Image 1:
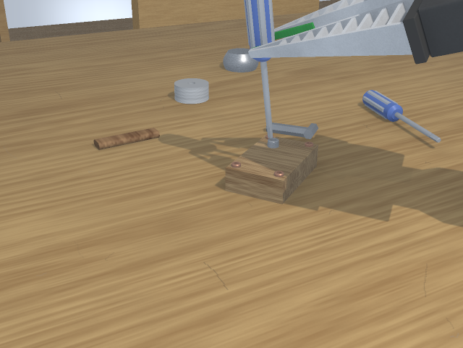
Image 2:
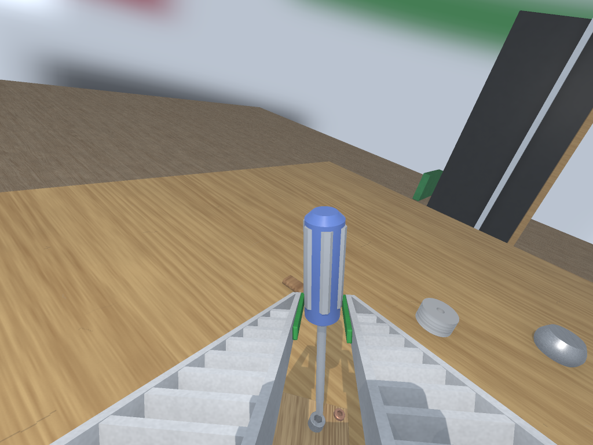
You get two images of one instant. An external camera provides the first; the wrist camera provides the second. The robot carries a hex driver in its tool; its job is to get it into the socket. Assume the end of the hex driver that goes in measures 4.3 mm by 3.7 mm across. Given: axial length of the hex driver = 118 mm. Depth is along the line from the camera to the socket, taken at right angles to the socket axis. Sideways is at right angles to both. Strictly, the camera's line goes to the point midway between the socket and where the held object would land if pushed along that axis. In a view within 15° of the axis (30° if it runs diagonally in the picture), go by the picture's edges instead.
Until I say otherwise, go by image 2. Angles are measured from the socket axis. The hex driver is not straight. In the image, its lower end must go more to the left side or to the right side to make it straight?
left
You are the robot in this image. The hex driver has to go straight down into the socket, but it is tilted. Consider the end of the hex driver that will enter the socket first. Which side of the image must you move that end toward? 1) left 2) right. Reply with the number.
1
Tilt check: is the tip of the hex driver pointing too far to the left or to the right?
right
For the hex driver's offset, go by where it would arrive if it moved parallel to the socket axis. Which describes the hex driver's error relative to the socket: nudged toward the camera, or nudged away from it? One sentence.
It's nudged away from the camera.
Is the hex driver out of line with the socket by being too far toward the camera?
No
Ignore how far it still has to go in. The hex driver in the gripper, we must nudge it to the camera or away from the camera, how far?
To the camera, 2.5 mm.
